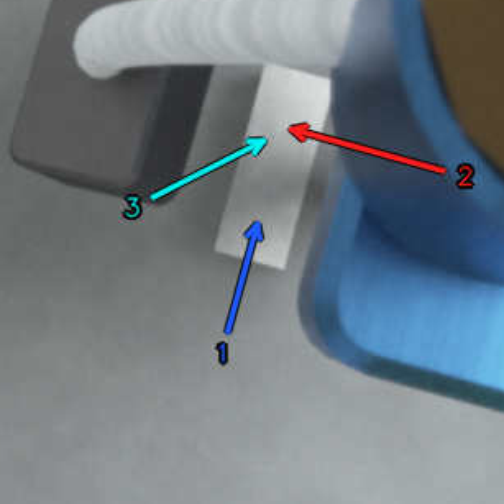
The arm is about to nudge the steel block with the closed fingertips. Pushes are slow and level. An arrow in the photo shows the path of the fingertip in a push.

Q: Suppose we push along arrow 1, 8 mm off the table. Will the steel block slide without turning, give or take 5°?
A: Yes.
